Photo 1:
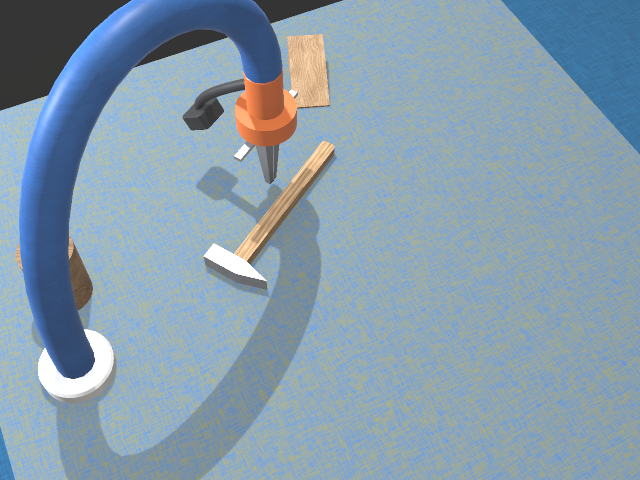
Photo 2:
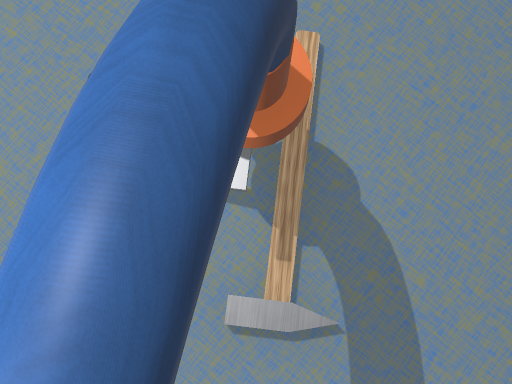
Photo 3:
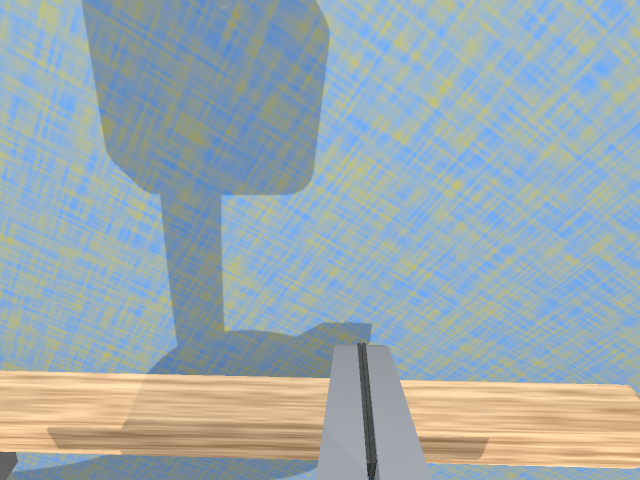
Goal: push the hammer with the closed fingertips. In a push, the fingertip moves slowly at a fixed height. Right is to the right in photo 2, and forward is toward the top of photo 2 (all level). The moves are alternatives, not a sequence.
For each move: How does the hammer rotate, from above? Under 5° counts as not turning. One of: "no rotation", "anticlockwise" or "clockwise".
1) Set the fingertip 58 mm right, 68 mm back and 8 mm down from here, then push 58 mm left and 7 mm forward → anticlockwise
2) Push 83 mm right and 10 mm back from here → clockwise
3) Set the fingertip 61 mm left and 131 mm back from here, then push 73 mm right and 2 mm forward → no rotation
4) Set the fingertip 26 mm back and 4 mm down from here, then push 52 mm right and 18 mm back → clockwise
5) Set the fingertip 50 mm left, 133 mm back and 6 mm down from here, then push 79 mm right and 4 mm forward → no rotation
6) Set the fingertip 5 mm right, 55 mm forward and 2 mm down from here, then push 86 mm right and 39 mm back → clockwise
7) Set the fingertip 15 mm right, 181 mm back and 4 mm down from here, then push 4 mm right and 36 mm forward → no rotation
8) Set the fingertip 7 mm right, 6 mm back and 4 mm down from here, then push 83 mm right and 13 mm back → clockwise
